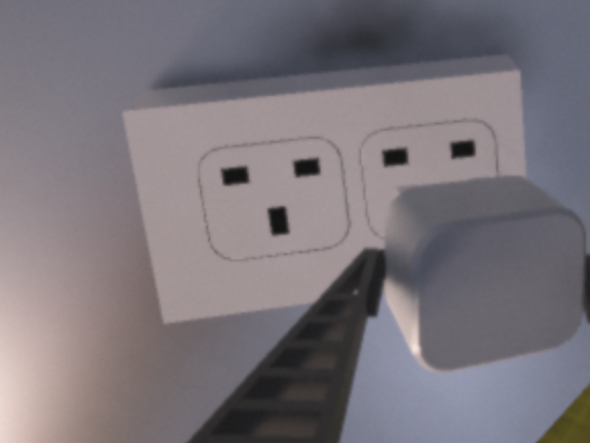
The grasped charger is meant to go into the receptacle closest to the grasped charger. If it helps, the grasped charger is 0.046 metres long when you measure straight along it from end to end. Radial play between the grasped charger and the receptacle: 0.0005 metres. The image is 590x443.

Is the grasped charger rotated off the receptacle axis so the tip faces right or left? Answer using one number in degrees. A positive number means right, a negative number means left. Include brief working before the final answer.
Tip at (442, 219)
30 mm back along its center line: (479, 262)
If it were straight, that would be at (453, 273)
The difference has a component of 28.2 px right
At about 4.04 px/mm, that's 28.2 / 4.04 = 7.0 mm
Its back end leans asin(7.0 / 30) = 13° that way, so its tip points left
=> -13
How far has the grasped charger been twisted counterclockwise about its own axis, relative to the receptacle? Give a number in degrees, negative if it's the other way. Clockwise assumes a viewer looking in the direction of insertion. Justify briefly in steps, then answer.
Across its tip, its midline runs from (394, 225) to (488, 213)
Matched to the receptacle, that would run from (395, 230) to (488, 208)
So it's rolled about 6° clockwise
=> -6
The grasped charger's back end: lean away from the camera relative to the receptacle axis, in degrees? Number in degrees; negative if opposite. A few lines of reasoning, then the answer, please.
Tip at (442, 219)
30 mm back along its center line: (479, 262)
If it were straight, that would be at (453, 273)
The difference has a component of 4.0 px towards the camera
At about 3.63 px/mm, that's 4.0 / 3.63 = 1.1 mm
Its back end leans asin(1.1 / 30) = 2° that way, so its tip points away from the camera
=> -2
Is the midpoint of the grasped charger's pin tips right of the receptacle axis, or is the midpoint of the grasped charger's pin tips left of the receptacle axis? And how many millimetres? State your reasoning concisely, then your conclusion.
Tip at (442, 219), receptacle at (432, 180)
Gap along the axis ≈ 28.3 mm
Pushed straight in, it lands at (435, 180)
Its miss has a component of 3.4 px right
Scale that way ≈ 3.07 px/mm
Offset = 3.4 / 3.07 = 1.1 mm
=> Right, 1.1 mm
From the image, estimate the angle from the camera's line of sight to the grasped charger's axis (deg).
28°
